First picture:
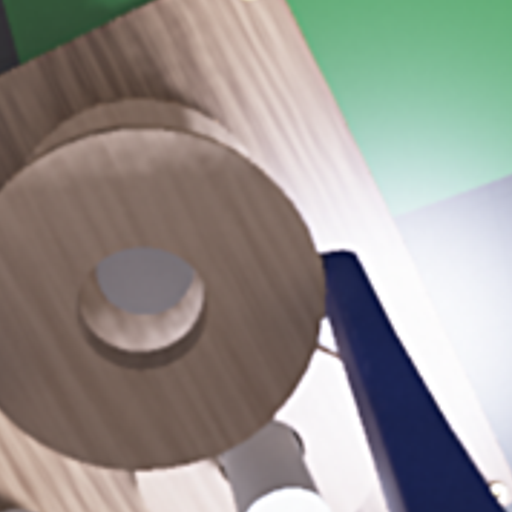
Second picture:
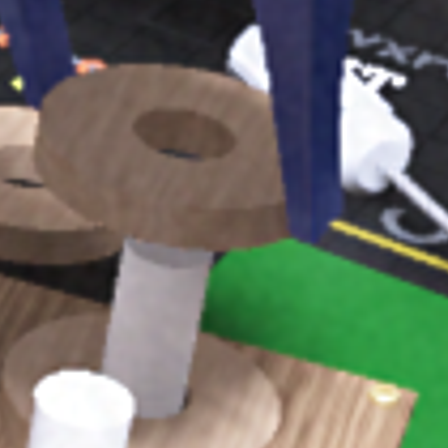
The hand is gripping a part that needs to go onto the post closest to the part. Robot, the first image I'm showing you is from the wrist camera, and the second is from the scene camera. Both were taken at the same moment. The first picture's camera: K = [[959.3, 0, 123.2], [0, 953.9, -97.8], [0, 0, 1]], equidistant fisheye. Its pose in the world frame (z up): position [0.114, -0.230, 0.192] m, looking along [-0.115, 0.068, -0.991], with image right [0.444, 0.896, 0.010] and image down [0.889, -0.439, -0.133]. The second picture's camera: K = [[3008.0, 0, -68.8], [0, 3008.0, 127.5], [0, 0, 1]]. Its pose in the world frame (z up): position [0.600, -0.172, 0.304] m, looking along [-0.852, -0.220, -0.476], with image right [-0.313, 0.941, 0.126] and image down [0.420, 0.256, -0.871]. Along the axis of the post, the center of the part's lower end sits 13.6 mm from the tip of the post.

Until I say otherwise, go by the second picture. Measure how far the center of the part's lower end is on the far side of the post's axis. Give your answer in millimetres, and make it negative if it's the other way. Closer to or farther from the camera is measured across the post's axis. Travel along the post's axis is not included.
+0.5

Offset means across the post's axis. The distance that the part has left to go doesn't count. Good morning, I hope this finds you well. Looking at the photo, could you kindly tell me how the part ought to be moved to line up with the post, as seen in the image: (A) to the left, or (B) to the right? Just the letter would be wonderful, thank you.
B

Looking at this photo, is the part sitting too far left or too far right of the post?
It's sitting too far left.

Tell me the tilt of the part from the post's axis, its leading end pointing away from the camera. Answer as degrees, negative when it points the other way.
0
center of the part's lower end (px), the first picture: [140, 293]
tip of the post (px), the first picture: [145, 269]
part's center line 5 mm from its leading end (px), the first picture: [141, 303]
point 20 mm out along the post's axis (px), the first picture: [150, 304]
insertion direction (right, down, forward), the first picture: [-0.01, 0.13, 0.99]
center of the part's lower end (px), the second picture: [176, 175]
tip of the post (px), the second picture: [169, 245]
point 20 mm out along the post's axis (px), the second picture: [188, 145]
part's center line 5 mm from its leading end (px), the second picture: [181, 150]
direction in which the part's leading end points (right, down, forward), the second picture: [-0.13, 0.87, 0.48]
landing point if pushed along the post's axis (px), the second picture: [163, 242]
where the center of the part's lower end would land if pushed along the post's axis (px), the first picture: [138, 270]
